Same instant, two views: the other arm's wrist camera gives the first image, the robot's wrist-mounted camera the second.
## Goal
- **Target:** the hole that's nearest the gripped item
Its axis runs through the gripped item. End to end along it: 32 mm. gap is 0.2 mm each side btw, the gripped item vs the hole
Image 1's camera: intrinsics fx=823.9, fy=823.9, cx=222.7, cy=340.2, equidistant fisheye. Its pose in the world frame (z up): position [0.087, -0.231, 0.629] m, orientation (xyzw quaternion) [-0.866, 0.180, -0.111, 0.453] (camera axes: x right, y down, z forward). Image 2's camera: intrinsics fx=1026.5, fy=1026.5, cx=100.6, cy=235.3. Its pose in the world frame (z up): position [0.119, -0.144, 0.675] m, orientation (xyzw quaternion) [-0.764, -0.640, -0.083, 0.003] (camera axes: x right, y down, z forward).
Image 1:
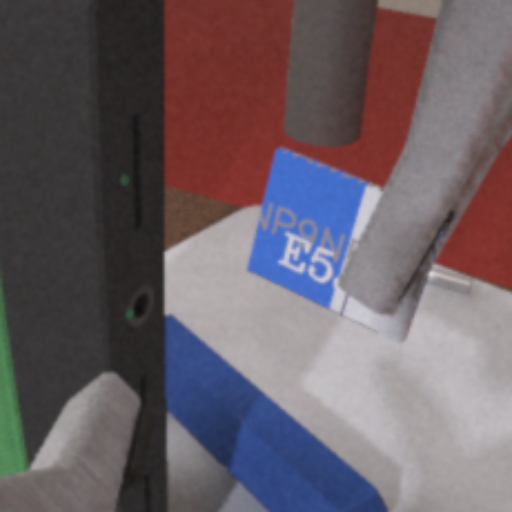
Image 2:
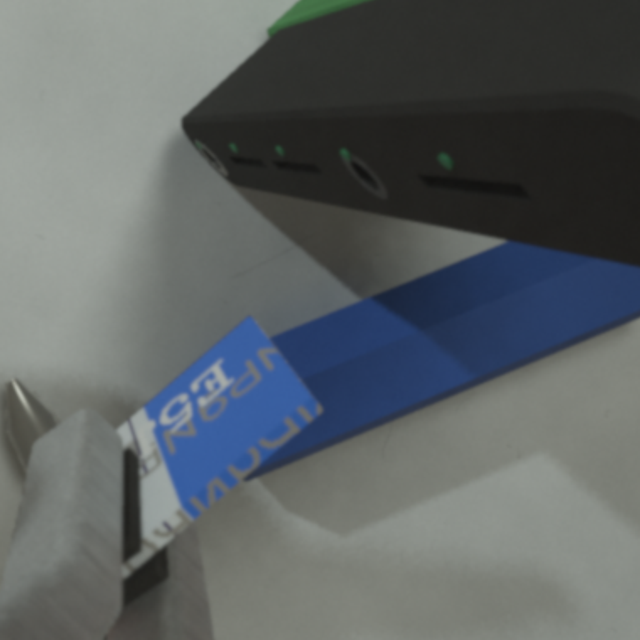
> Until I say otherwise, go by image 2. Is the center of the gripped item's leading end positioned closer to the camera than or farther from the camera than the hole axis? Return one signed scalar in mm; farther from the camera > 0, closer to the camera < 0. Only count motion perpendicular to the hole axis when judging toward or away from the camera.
0
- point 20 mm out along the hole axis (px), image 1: [223, 197]
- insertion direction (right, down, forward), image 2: [0.74, -0.67, 0.03]
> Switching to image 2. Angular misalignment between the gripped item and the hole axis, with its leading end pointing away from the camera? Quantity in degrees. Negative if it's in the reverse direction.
-6.7
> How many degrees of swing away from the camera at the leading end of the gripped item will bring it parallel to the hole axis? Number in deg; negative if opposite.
6.7
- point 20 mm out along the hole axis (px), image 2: [339, 306]
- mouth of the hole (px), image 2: [469, 186]
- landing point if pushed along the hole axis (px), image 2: [468, 186]
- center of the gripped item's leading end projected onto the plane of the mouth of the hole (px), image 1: [137, 172]
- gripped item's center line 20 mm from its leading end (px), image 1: [362, 253]
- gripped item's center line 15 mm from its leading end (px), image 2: [182, 443]
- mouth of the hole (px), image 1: [137, 172]
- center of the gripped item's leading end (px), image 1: [263, 209]
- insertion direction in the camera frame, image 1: [-0.83, -0.33, 0.44]
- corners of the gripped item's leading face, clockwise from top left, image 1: [275, 149], [281, 146], [251, 266], [246, 269]
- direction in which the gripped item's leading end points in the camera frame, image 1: [-0.83, -0.43, 0.36]
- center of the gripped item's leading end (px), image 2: [283, 357]
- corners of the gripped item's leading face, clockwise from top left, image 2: [249, 314], [260, 326], [324, 410], [311, 396]
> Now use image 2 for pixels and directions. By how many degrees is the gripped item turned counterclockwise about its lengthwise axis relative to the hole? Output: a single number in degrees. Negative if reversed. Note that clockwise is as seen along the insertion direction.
-7.2
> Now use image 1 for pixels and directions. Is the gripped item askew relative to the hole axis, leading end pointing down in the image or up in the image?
up
